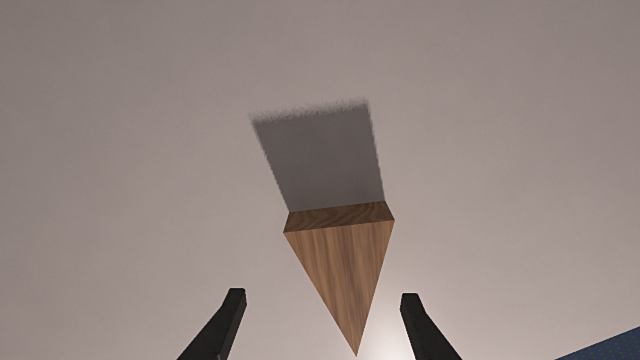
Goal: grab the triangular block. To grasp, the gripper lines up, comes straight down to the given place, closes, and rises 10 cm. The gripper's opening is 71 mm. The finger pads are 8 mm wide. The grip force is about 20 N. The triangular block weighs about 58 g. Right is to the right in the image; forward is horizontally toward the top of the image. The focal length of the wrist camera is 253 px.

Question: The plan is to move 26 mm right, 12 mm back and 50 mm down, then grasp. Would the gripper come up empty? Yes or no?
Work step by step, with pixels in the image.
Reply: Open fingertips: [309, 252] and [417, 255]
Their height above the table: 15 mm
Way in: a finger hits the triangular block at [297, 256].
Answer: Yes

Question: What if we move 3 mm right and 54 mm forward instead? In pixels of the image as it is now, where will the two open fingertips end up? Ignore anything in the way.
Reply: [238, 190] and [422, 193]

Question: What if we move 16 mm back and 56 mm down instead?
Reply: [273, 251] and [376, 254]

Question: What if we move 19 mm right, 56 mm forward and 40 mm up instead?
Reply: [249, 245] and [555, 253]

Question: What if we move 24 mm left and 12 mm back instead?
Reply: [199, 315] and [346, 320]
